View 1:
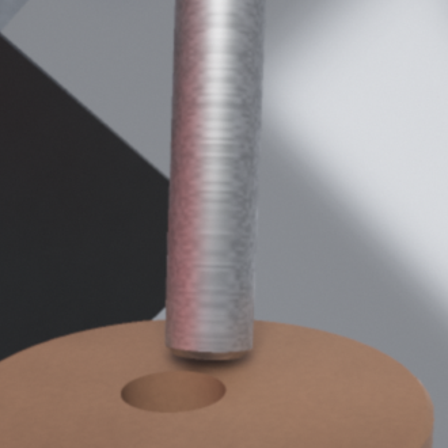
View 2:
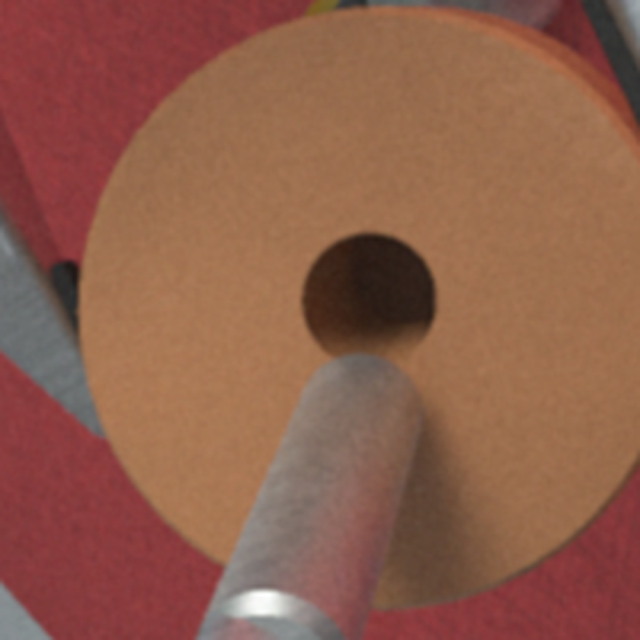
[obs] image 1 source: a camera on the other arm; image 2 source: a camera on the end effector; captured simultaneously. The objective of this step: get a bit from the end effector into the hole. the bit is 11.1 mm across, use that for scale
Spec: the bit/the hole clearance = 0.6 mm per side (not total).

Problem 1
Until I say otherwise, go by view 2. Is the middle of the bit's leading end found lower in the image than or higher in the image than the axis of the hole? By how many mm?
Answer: 9 mm lower
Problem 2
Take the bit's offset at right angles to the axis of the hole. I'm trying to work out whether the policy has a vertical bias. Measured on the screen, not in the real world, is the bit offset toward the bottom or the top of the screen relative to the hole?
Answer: Bottom
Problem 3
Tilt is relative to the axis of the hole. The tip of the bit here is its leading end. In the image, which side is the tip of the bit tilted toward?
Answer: Left
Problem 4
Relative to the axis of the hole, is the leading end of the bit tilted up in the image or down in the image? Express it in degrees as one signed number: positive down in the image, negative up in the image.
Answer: -12
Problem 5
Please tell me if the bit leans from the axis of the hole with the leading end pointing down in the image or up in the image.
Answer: Up
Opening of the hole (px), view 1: (173, 390)
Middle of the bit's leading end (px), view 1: (208, 354)
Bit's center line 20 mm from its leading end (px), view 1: (213, 195)
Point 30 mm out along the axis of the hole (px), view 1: (161, 125)
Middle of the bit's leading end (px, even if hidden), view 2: (362, 406)
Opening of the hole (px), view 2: (368, 300)
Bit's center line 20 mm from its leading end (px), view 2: (327, 505)
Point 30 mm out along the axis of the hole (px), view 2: (299, 363)
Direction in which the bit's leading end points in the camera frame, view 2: [0.31, -0.51, 0.80]
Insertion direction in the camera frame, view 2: [0.35, -0.32, 0.88]
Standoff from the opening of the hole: 1 mm
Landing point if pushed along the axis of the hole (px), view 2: (365, 403)
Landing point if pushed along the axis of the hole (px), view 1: (208, 363)
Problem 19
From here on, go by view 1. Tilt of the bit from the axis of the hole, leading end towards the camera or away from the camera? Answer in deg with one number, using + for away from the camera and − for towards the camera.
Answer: -11
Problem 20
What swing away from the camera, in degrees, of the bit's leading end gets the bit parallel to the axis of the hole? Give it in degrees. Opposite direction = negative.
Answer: 11
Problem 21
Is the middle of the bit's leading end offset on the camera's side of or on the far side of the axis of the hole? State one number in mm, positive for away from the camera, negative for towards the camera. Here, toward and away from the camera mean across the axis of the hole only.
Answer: 8
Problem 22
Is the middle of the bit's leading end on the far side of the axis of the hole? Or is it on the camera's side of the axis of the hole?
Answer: Far side
